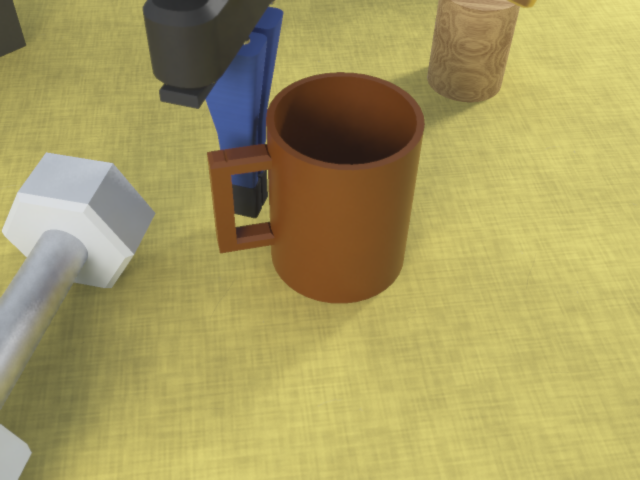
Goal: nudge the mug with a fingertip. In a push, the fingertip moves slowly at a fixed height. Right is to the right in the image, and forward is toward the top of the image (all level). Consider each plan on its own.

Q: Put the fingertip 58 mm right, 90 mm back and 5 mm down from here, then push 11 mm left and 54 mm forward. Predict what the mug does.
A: It slides along with almost no turn.

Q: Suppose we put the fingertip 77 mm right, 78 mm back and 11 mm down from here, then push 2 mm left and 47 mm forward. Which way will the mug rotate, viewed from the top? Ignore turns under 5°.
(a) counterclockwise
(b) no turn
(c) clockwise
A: a

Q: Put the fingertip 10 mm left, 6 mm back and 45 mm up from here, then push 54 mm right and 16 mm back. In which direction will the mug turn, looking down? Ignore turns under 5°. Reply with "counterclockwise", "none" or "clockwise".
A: none

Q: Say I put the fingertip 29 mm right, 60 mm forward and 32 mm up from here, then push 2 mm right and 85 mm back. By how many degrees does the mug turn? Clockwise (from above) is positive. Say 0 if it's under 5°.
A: -24

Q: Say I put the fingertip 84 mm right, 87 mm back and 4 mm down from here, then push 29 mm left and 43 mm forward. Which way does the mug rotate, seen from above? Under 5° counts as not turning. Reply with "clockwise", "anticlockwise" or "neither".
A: neither
